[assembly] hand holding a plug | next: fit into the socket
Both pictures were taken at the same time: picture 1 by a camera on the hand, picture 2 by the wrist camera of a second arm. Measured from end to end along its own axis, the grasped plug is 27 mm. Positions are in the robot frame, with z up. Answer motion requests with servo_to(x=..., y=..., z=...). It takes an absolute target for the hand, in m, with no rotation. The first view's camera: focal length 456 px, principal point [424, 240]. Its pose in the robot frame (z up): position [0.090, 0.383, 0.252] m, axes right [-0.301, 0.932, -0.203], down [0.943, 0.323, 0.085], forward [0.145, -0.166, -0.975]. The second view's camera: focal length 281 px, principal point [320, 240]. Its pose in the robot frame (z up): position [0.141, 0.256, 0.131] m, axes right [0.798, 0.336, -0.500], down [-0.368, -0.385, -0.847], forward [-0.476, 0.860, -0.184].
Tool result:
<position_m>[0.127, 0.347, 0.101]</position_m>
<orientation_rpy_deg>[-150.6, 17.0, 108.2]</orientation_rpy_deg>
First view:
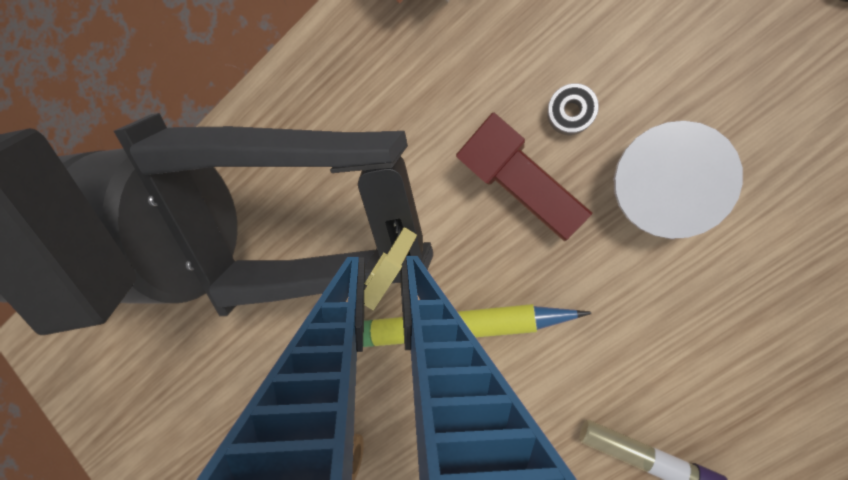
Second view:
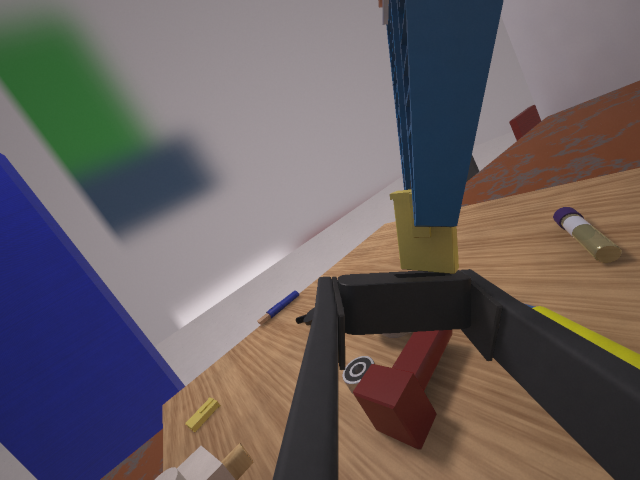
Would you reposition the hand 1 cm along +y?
servo_to(x=0.127, y=0.357, z=0.101)
